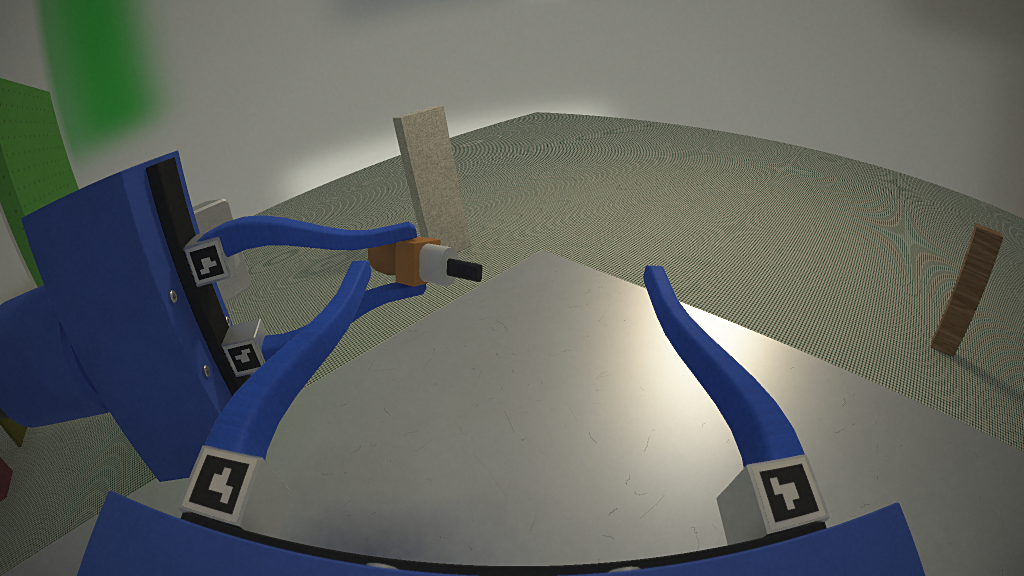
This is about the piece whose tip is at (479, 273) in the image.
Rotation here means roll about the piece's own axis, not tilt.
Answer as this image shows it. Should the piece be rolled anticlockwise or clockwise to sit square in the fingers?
Anticlockwise
